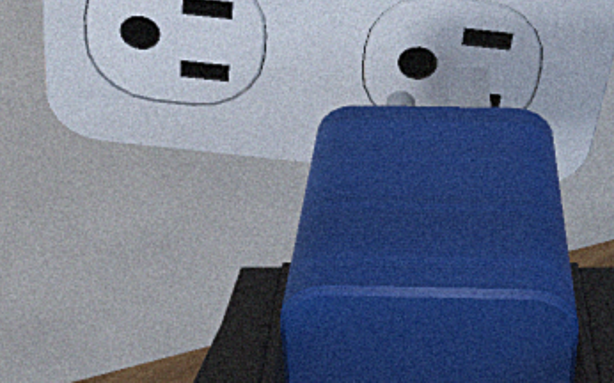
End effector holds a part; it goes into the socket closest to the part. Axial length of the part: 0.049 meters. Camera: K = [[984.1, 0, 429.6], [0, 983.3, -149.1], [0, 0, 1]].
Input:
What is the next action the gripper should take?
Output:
Turn the part 7.4° clockwise, as seen from its back end. Shift the part 2.6 mm to the right and 1.6 mm toward the viewer. Then slide it straight in.
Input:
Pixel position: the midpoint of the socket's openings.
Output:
(451, 66)
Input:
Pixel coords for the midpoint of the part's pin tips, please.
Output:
(436, 101)
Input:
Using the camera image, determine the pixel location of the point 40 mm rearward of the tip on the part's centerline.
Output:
(430, 301)
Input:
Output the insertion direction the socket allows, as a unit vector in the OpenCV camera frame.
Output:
[0.00, -0.40, 0.92]
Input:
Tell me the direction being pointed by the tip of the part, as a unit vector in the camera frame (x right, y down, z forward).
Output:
[0.03, -0.40, 0.92]
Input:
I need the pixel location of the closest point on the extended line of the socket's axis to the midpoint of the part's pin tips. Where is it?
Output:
(452, 93)
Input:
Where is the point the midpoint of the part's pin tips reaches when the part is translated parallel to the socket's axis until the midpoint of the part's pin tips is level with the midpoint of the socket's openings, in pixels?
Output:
(436, 74)
